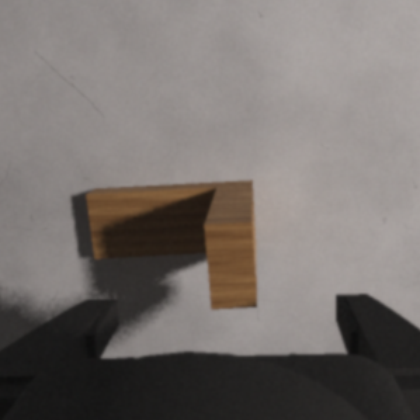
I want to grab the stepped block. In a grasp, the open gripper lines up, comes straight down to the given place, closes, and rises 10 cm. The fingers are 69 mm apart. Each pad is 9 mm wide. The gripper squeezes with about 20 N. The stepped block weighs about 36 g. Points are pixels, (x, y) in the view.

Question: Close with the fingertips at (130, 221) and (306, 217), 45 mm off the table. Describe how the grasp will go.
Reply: It's held firmly, and lifts cleanly.
